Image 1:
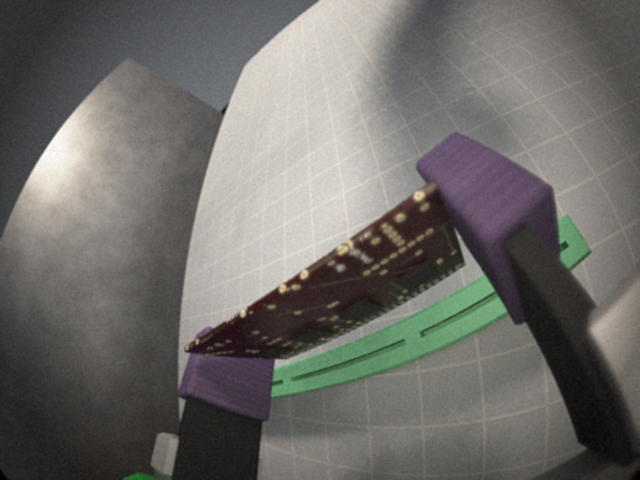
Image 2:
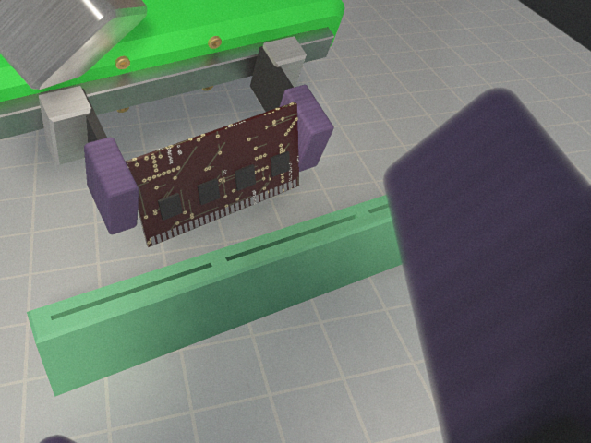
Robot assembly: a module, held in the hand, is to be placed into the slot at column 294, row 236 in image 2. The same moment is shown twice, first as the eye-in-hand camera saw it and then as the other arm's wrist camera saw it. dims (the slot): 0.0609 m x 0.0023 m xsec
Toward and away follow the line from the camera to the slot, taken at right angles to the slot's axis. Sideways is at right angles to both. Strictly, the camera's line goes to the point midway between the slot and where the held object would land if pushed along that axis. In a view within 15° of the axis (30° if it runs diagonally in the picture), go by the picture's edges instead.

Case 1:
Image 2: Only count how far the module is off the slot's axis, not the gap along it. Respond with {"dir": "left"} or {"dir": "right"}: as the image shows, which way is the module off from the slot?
{"dir": "left"}
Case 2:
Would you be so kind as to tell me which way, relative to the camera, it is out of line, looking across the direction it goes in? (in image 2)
Toward the camera
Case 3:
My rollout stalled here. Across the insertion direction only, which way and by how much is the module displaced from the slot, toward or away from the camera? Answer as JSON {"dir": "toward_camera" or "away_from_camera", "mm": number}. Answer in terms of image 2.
{"dir": "toward_camera", "mm": 19.9}
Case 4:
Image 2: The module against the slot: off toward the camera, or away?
toward the camera
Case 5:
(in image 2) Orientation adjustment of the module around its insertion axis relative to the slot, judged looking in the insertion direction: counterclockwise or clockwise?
clockwise
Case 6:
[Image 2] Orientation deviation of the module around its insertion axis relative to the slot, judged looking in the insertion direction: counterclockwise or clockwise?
counterclockwise
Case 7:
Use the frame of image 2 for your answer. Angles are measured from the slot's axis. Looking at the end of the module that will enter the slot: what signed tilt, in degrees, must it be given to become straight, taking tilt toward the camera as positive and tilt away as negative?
2°
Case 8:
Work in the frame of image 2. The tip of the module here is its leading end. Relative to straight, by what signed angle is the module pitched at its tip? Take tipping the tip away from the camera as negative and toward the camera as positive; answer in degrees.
-2°
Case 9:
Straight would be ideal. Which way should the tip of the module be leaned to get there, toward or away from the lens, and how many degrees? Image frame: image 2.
Toward the lens, 2°
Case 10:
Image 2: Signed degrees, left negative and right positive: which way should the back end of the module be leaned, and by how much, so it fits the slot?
+3°
